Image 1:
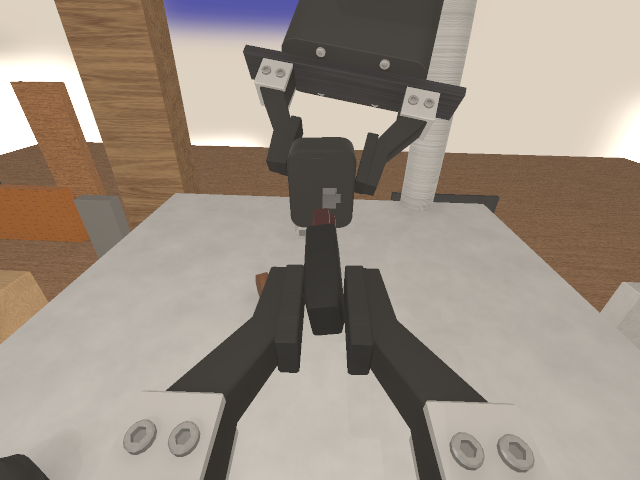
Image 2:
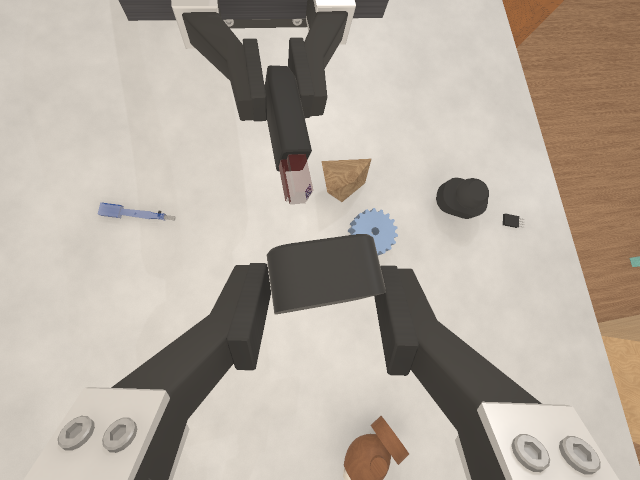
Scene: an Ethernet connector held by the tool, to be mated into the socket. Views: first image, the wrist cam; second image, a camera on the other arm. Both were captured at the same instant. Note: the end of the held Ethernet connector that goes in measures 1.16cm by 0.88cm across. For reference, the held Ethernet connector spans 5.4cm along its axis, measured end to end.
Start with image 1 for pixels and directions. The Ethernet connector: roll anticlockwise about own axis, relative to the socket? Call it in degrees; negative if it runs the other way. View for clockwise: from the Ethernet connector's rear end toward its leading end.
8
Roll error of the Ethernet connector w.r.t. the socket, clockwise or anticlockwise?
anticlockwise
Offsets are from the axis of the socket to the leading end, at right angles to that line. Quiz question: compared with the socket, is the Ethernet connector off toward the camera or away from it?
Toward it
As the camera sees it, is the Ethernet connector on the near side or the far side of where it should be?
the near side
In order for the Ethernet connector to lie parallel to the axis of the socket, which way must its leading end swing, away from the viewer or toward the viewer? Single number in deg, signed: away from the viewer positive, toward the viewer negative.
-1
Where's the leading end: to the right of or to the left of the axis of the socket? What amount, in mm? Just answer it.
left, 3.1 mm
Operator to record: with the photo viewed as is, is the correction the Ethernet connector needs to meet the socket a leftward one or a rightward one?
Rightward
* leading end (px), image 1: (322, 219)
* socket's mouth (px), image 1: (329, 198)
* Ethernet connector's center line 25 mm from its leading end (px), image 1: (323, 256)
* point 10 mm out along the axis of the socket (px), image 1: (329, 209)
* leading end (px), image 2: (301, 198)
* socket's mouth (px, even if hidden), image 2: (302, 257)
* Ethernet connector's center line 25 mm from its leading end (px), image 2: (289, 139)
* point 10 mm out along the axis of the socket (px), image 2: (297, 231)
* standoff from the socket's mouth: 21.9 mm
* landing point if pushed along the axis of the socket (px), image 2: (311, 255)
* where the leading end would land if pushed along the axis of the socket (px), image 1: (323, 195)
